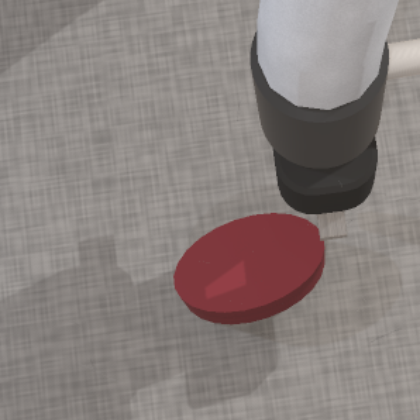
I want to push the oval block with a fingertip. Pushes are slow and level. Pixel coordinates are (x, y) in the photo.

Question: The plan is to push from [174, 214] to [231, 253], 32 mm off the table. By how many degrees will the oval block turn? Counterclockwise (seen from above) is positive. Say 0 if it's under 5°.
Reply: 0
